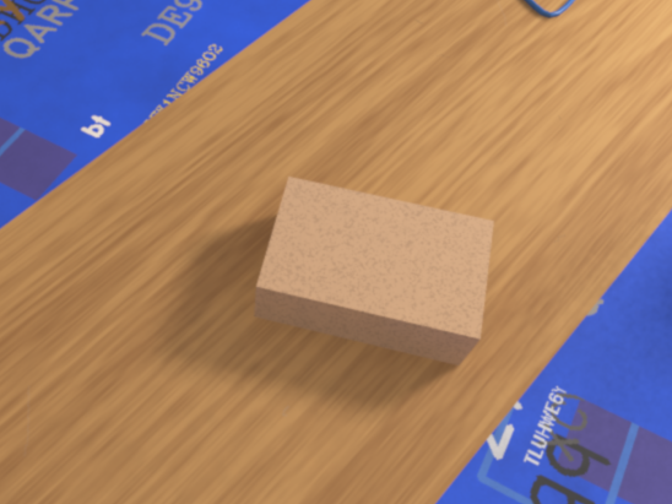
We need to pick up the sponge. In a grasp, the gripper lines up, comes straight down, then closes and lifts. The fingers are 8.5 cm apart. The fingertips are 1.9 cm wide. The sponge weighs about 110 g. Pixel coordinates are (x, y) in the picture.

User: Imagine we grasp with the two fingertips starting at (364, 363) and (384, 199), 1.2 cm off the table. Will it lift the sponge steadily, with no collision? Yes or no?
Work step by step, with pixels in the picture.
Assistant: Way in: clear.
The fingers overlap it by 1.3 cm from their tips.
Width at the pads: 5.9 cm
Once gripped, the pads press on it head-on.
Weight: about 110 g
Center of mass: (372, 269), 0.2 cm horizontally from the middle of where it's gripped
The pads can hold that.
Answer: Yes
